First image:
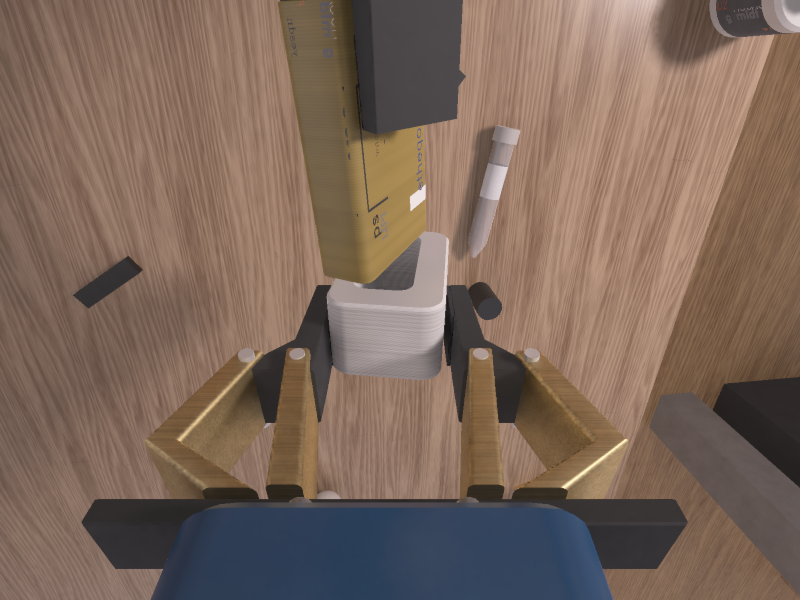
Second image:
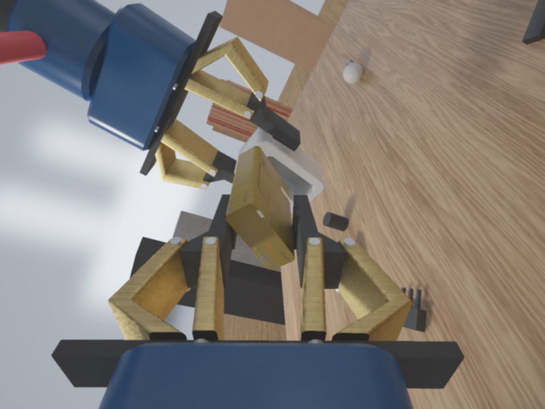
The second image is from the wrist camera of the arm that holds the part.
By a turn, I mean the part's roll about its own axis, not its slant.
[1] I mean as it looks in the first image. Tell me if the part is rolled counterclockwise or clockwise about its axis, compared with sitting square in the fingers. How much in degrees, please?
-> counterclockwise, 32 degrees
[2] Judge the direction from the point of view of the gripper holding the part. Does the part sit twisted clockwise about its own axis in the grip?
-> no
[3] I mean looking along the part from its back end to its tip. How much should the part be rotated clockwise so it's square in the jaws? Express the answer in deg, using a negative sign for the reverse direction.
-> 32
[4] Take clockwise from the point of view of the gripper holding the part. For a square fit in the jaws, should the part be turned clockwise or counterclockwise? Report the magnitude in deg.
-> clockwise, 32 degrees
